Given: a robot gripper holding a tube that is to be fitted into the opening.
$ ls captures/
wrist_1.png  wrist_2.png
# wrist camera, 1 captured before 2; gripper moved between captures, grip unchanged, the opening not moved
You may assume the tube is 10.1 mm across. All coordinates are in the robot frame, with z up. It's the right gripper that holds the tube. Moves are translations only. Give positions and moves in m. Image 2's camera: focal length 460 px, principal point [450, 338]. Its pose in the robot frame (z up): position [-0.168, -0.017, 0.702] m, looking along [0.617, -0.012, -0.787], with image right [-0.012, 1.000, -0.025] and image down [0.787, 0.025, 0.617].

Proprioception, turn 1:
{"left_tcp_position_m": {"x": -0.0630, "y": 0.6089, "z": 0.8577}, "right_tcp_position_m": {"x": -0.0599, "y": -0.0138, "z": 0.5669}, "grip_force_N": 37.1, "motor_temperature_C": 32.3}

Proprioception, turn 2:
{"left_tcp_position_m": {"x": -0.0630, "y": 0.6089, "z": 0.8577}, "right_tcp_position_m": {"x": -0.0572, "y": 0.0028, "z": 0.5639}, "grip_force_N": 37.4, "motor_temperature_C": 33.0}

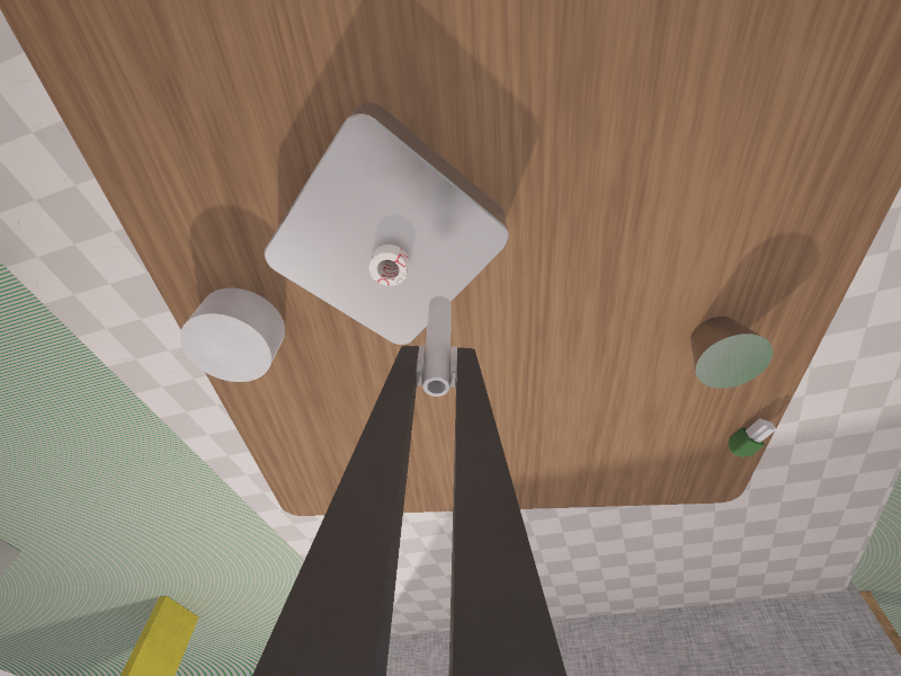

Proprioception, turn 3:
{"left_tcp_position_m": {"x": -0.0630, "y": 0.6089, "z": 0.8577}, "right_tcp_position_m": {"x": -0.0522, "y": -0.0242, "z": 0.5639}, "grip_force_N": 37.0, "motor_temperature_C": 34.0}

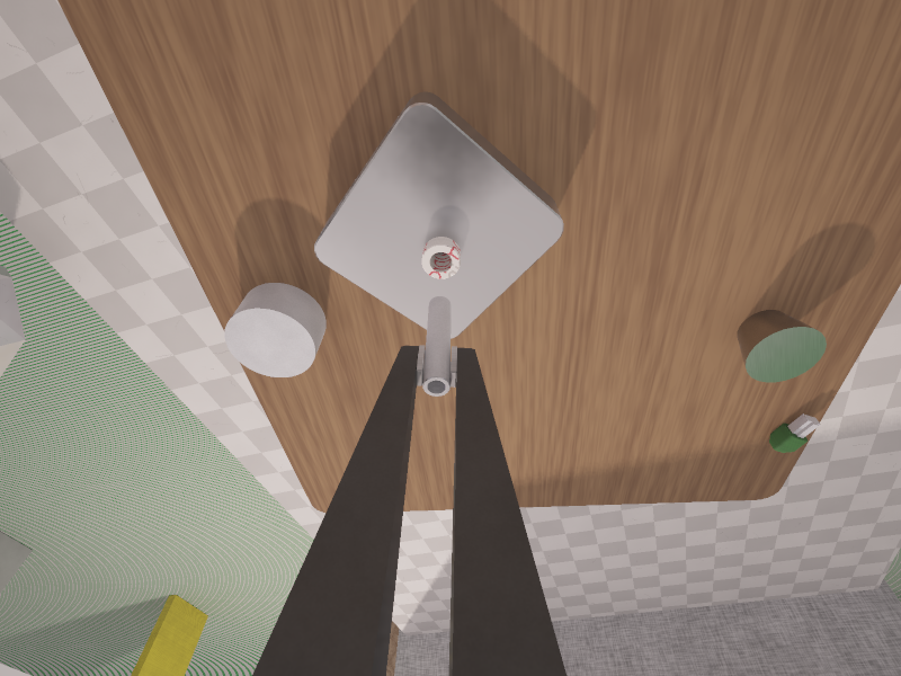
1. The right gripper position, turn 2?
{"x": -0.0572, "y": 0.0028, "z": 0.5639}

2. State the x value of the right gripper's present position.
-0.0522

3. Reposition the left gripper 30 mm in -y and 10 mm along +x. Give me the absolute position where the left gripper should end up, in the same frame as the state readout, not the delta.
{"x": -0.0530, "y": 0.5789, "z": 0.8577}
